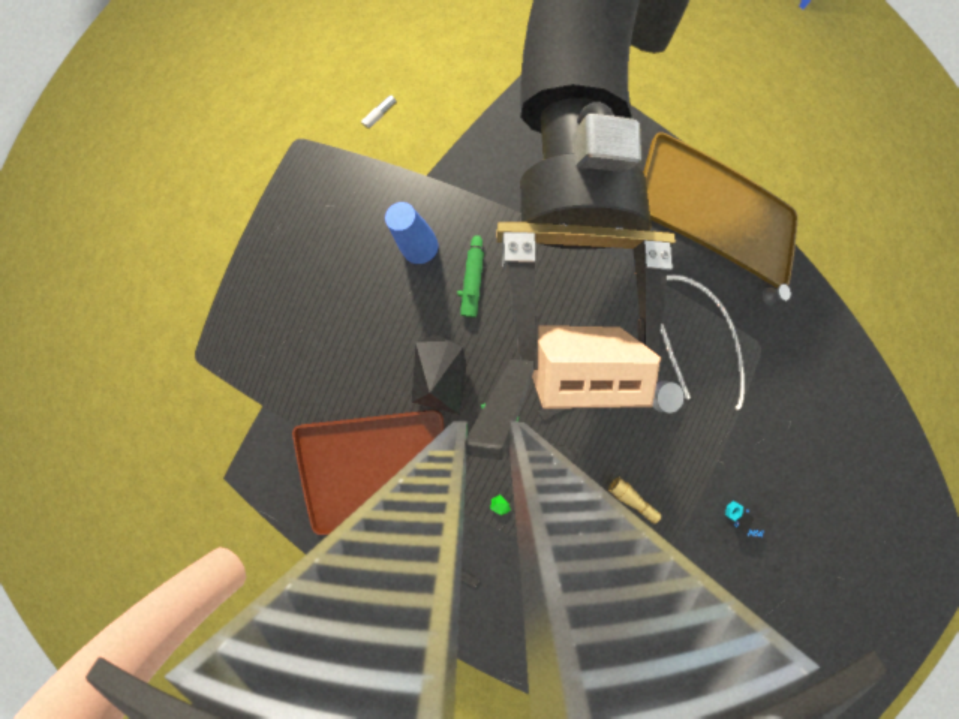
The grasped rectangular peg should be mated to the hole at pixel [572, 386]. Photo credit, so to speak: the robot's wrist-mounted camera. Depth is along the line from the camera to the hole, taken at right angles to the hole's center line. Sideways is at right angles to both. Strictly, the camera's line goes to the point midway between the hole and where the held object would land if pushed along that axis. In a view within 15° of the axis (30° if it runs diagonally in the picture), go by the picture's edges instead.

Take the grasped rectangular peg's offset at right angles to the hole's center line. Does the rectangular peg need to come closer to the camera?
No.

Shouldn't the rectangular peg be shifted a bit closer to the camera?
No

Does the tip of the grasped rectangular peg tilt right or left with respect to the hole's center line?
Right

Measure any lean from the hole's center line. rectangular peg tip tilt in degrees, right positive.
12.4

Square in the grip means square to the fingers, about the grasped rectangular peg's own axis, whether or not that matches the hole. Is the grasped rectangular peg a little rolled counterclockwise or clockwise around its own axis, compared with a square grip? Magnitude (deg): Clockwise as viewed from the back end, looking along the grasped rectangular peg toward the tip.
0.0°
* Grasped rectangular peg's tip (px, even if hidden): [522, 364]
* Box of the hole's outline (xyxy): [559, 380, 584, 392]
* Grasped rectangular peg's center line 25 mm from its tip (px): [514, 383]
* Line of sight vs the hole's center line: 25.7°
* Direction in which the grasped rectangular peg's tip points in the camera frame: [0.26, -0.32, 0.91]
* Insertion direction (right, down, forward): [0.02, -0.33, 0.94]
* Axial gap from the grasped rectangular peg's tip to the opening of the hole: 0.19 cm
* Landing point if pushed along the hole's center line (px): [522, 363]
